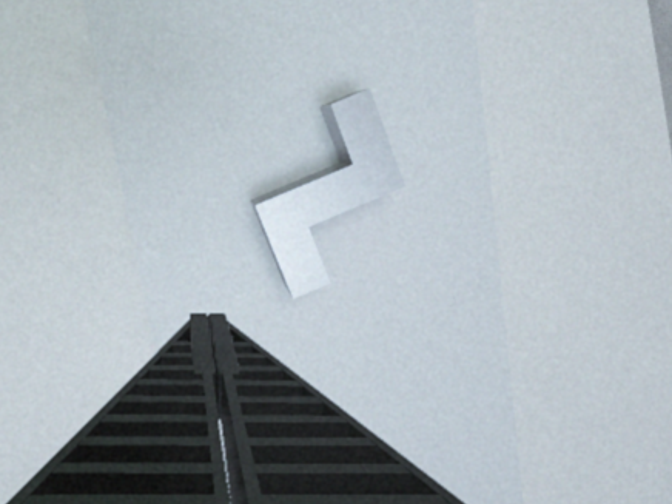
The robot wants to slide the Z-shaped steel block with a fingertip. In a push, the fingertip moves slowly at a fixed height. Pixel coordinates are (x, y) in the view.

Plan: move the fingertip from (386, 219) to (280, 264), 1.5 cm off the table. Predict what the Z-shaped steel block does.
It slides, and turns clockwise by about 20° (seen from above).
